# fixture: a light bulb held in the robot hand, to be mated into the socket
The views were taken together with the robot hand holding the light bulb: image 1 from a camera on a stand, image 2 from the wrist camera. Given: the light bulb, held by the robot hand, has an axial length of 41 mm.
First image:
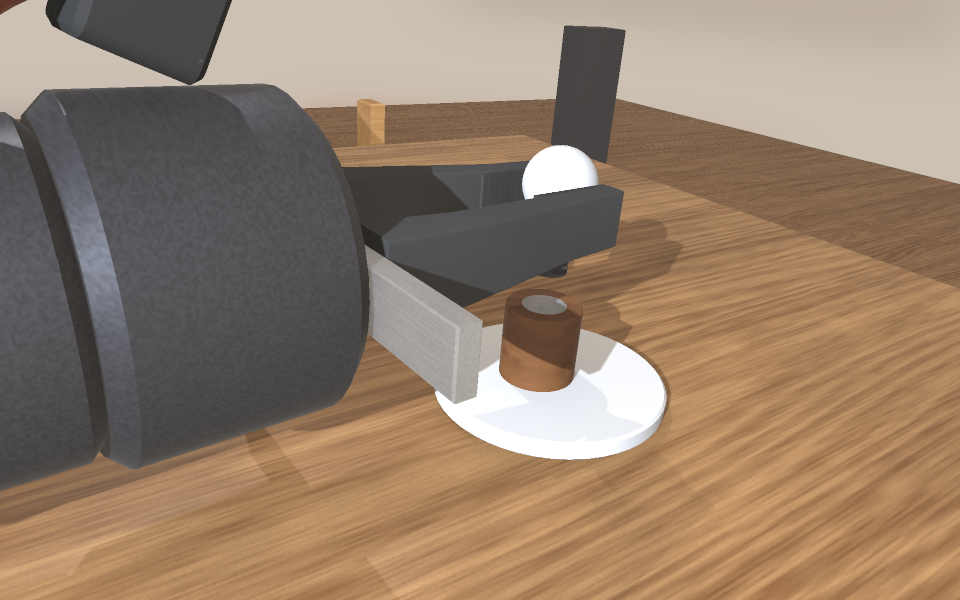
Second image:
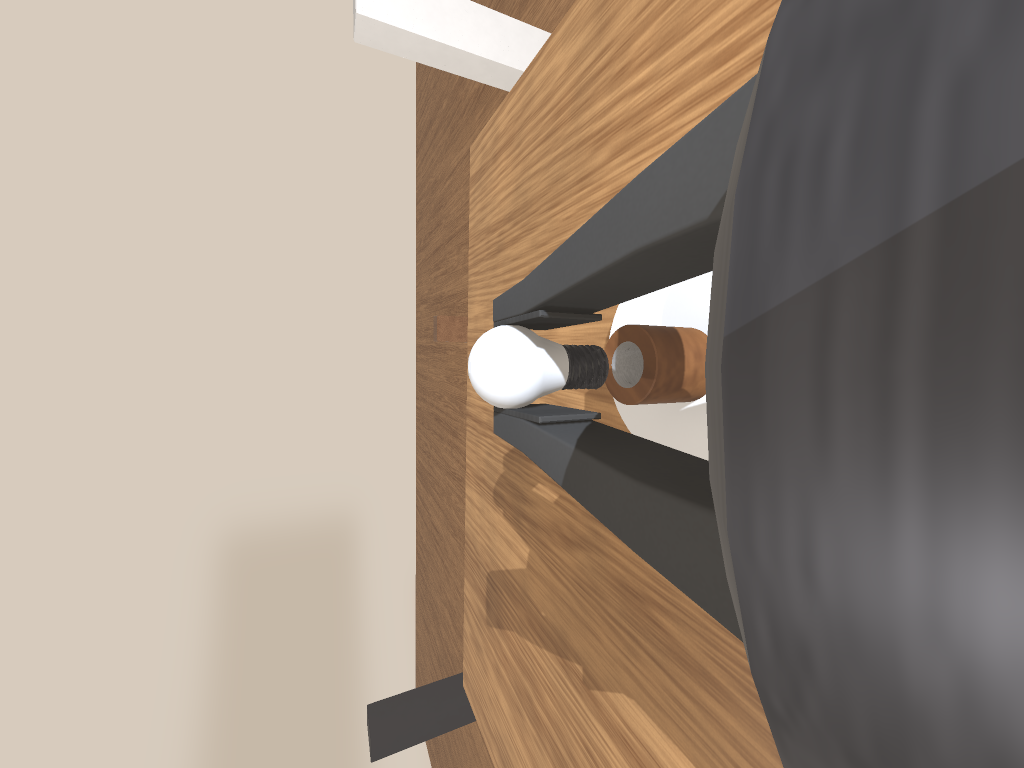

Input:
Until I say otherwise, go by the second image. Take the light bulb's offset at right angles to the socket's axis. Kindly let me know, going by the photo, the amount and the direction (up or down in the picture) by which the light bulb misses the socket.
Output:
Down, 0.7 mm
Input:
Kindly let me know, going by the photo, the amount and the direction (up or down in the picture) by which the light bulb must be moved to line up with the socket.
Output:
Up, 0.7 mm
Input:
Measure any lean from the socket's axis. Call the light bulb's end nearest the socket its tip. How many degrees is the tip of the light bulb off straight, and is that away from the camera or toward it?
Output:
2.7°, toward the camera
